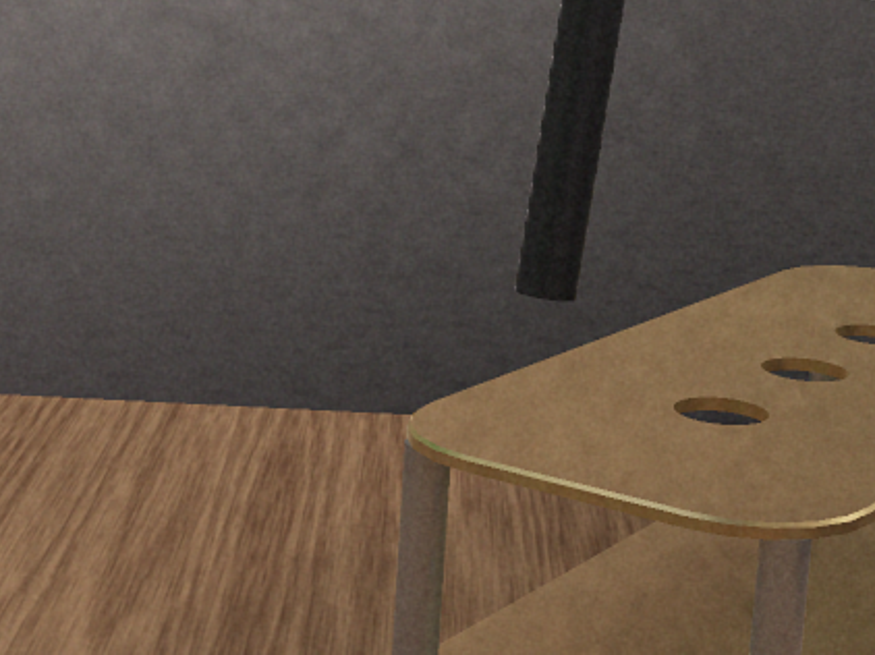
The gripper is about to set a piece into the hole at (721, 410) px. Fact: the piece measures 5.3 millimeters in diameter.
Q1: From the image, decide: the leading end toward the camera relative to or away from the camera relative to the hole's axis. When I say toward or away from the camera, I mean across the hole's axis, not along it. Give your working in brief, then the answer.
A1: Leading end at (545, 294), hole at (721, 410)
Gap along the axis ≈ 23.8 mm
Pushed straight in, it lands at (526, 564)
Its miss has a component of 166.5 px toward the camera
Scale that way ≈ 3.17 px/mm
Offset = 166.5 / 3.17 = 52.5 mm
=> Toward
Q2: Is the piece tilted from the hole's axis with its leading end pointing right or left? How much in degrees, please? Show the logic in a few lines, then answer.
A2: Leading end at (545, 294)
20 mm back along its center line: (583, 60)
If it were straight, that would be at (561, 59)
The difference has a component of 20.7 px right
At about 12.01 px/mm, that's 20.7 / 12.01 = 1.7 mm
Its top leans asin(1.7 / 20) = 5° that way, so its leading end points left
=> Left, 5 degrees
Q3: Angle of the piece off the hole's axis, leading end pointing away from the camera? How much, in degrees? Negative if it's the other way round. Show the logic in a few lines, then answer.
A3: If it were straight, the piece would be seen about 77° from end-on
It's seen about 82° from end-on
Its top leans 82 - 77 = 5° away from the camera, so its leading end points toward the camera
=> -5
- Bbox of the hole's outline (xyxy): [673, 397, 769, 425]
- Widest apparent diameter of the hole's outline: 96 px
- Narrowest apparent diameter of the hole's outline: 27 px
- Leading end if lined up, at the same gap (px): (739, 202)
